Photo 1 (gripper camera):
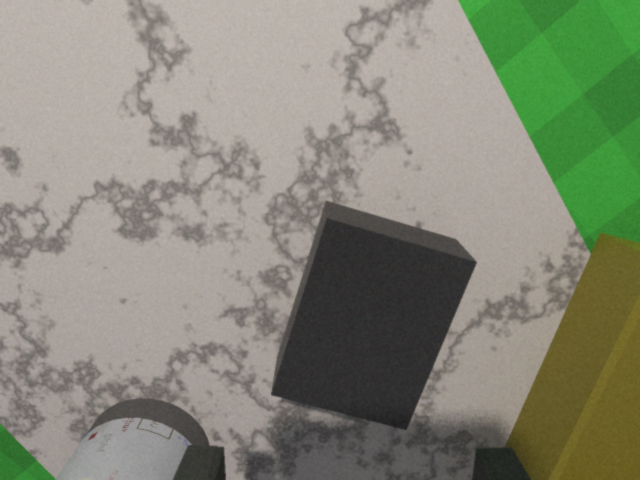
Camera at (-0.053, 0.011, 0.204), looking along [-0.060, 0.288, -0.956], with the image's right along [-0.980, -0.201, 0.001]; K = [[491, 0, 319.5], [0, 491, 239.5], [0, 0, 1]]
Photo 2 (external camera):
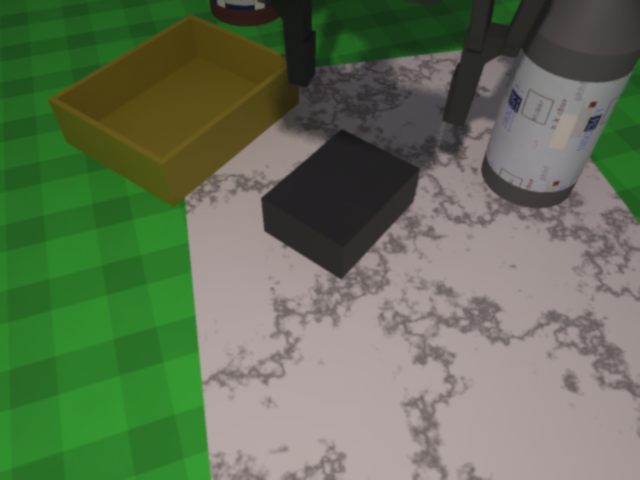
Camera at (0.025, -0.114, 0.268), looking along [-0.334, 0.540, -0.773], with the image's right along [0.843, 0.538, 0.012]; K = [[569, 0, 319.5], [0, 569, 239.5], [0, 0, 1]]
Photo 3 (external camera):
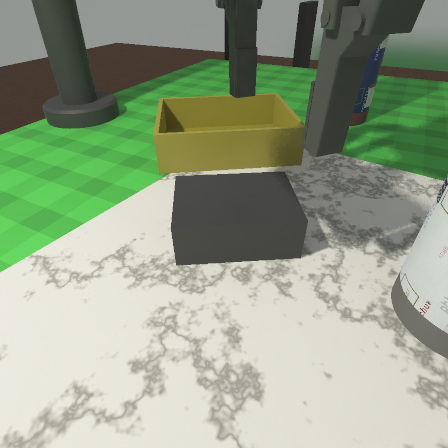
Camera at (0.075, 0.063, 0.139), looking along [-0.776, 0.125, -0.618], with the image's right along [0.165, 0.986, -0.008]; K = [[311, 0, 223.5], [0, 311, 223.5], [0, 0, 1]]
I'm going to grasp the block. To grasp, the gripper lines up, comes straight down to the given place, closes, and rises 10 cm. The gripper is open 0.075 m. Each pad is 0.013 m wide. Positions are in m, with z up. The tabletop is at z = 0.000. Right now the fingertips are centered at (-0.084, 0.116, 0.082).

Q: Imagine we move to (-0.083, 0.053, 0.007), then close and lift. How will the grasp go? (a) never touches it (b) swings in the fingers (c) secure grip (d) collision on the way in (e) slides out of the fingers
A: e
